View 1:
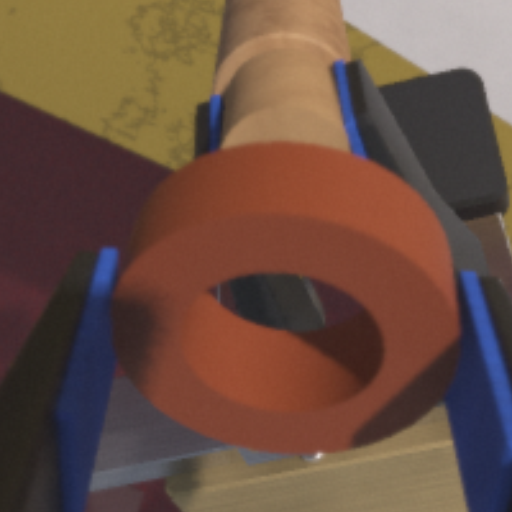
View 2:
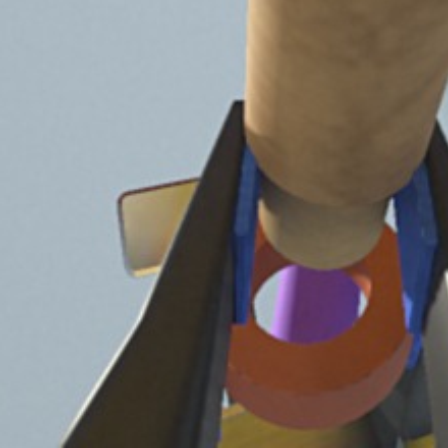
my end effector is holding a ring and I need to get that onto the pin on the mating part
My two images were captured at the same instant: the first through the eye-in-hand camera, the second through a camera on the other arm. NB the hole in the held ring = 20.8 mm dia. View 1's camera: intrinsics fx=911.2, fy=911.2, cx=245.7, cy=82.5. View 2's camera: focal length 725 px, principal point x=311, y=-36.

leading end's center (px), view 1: x=288, y=267
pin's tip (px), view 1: x=284, y=165
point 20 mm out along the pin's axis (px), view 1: x=286, y=252
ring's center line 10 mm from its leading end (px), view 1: x=282, y=337
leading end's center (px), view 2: x=307, y=280
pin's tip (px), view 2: x=322, y=208
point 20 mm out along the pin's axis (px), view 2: x=311, y=273
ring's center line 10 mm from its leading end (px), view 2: x=309, y=313
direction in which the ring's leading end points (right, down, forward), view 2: [-0.04, -0.82, -0.57]
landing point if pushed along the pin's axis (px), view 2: x=319, y=205
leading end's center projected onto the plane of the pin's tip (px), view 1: x=286, y=161
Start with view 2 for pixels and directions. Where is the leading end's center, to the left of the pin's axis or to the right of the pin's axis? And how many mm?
0 mm
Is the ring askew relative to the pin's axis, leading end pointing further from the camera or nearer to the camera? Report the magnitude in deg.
further, 6 deg
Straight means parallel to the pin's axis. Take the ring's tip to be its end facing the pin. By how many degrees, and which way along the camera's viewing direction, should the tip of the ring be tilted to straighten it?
6° toward the camera
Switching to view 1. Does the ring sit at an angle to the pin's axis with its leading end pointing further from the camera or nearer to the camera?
nearer
